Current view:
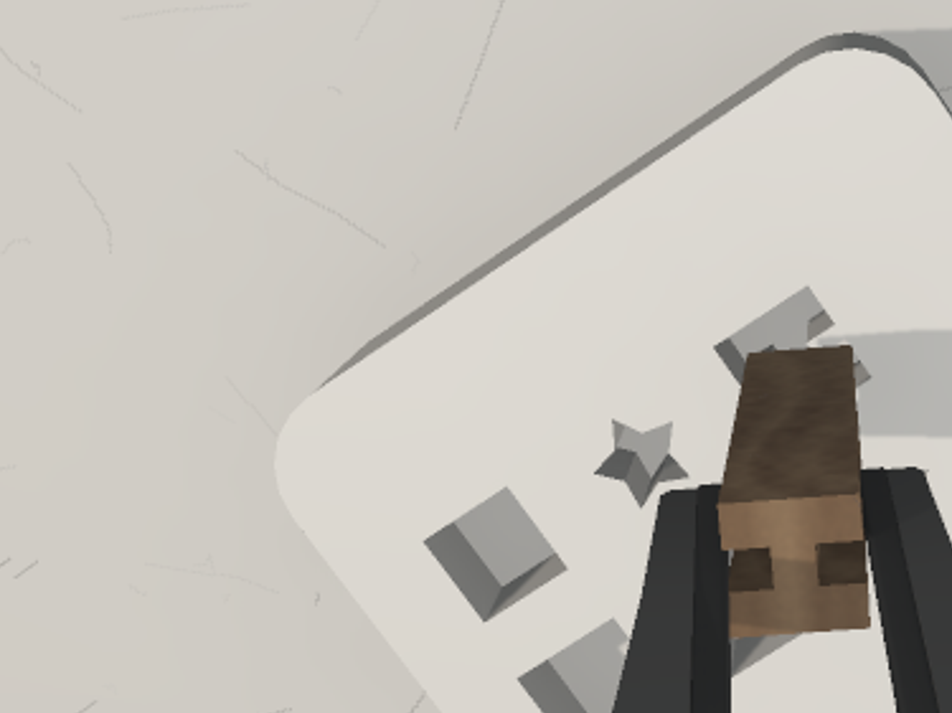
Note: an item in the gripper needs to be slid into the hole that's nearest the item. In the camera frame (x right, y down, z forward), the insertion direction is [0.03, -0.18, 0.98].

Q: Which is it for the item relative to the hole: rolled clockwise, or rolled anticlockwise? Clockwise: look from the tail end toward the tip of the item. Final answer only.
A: clockwise
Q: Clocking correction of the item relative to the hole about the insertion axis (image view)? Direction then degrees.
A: CCW 29 deg
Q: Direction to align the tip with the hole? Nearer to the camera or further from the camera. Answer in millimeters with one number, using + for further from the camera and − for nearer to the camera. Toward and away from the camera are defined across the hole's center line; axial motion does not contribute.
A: -1.9
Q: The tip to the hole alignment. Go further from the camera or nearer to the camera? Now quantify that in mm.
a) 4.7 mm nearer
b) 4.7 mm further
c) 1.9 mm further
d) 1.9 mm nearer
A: d
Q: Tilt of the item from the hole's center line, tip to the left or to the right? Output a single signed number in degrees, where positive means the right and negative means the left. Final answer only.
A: 0
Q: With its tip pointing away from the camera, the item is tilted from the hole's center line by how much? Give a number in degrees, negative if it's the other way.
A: 1
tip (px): (804, 399)
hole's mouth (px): (792, 362)
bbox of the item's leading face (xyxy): [747, 345, 860, 452]
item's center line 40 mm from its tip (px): (795, 543)
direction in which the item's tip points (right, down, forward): [0.03, -0.16, 0.99]
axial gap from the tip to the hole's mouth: 6.4 mm
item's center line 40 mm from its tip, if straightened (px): (792, 552)
